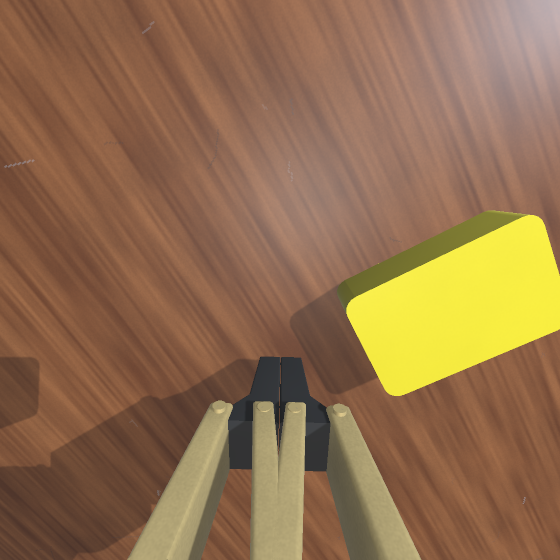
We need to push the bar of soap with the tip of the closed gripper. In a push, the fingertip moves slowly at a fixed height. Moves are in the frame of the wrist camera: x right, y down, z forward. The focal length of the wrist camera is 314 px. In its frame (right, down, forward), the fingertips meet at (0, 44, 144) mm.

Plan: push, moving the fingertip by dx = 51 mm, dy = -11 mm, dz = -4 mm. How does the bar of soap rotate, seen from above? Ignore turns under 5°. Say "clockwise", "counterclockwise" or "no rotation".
counterclockwise
